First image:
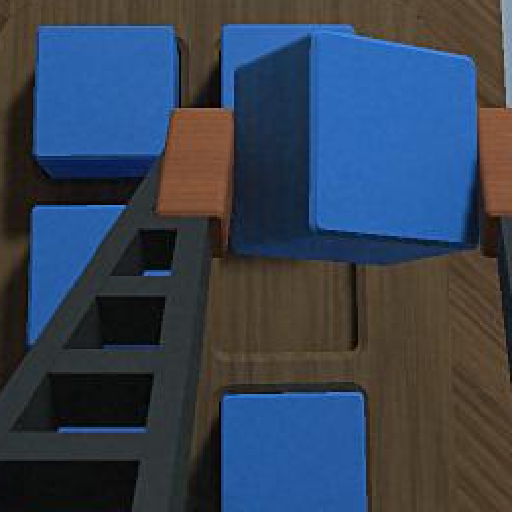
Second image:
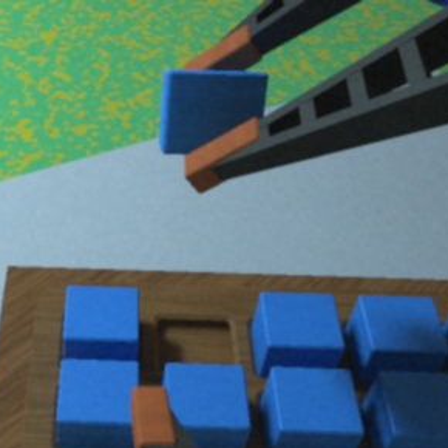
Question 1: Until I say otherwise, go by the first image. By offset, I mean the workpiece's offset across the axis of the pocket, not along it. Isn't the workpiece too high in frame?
Yes
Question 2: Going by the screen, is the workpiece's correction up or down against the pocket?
The correction is down on the screen.
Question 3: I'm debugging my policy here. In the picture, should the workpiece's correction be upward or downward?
Downward
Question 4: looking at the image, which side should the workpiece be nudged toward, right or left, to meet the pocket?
left
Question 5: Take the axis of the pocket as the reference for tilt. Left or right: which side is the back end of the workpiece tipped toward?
Right
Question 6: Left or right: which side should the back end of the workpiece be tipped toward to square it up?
Left
